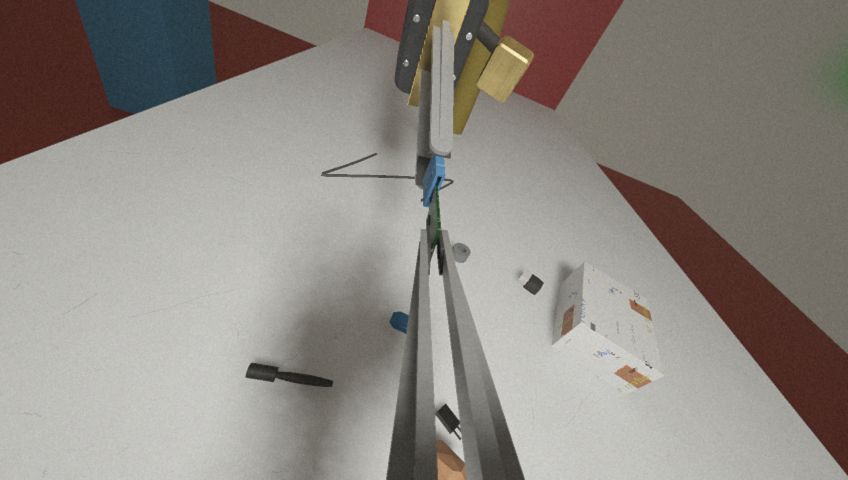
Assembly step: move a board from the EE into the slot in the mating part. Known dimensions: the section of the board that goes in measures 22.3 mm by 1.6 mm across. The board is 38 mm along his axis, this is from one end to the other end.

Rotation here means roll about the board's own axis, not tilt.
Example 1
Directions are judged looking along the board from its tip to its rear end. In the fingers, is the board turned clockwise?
No
